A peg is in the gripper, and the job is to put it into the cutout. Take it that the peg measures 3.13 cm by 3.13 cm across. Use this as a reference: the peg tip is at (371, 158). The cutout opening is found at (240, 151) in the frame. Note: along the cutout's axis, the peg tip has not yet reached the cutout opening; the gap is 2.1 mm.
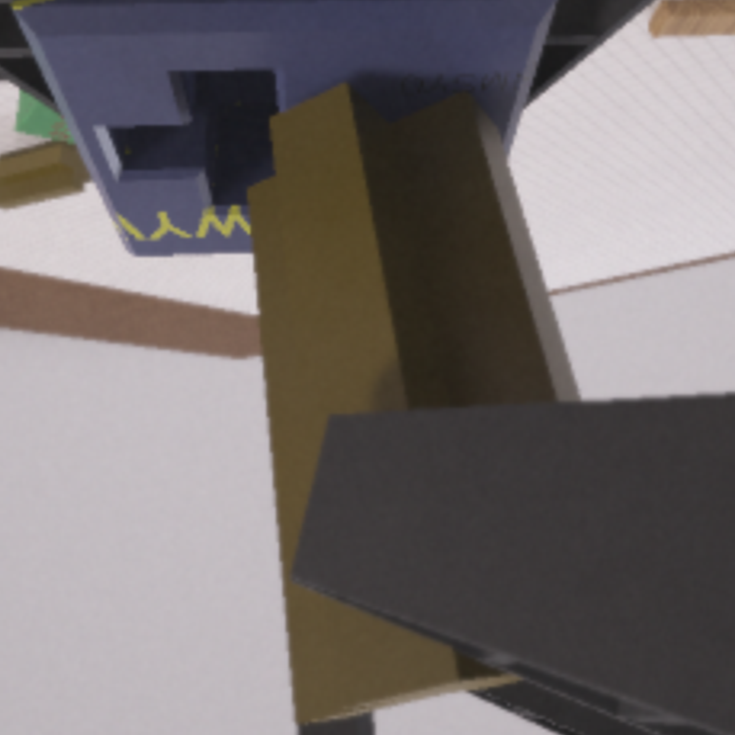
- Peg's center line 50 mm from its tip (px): (458, 600)
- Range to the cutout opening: 11.0 cm

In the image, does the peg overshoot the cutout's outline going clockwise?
No.

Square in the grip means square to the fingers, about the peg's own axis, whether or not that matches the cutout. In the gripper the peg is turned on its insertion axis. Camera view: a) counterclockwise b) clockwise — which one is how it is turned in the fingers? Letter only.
a

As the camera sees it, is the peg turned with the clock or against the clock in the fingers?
against

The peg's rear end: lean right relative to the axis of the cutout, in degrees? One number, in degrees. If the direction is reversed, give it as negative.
6

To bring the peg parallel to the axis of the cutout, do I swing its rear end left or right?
Left

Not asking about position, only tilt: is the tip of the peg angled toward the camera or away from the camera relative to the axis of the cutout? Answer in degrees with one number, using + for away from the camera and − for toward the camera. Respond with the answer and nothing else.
2

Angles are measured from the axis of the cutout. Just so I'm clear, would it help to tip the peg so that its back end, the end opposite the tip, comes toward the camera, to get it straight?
No
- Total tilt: 6°
